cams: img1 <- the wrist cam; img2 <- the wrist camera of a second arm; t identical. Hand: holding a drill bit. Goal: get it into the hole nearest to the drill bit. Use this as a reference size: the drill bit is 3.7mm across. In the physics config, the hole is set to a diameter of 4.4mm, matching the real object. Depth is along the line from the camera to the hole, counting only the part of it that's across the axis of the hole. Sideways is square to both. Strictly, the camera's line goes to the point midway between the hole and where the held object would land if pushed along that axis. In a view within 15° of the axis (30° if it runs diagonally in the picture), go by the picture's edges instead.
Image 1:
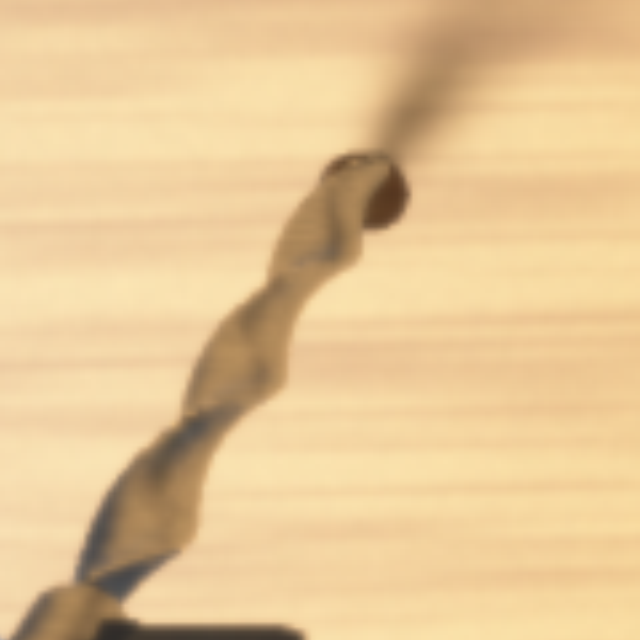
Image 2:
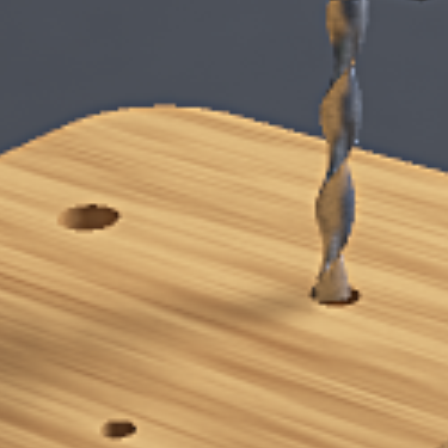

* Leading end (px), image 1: [362, 178]
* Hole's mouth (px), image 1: [363, 192]
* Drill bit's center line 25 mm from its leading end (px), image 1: [139, 535]
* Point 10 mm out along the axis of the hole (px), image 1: [305, 314]
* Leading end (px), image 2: [329, 296]
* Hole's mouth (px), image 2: [336, 295]
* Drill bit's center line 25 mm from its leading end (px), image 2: [344, 42]
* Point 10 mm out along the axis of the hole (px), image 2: [335, 194]
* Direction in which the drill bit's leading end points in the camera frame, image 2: [-0.06, 0.95, 0.30]
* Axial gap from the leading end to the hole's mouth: 0.3 mm
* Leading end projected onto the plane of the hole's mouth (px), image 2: [329, 299]
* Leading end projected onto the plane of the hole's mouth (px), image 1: [364, 175]

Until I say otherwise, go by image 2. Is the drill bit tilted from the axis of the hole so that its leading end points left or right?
Left

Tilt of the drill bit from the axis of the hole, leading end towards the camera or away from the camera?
Away

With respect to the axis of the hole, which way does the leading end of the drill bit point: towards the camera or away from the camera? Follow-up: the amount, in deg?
Away, 2.7 degrees
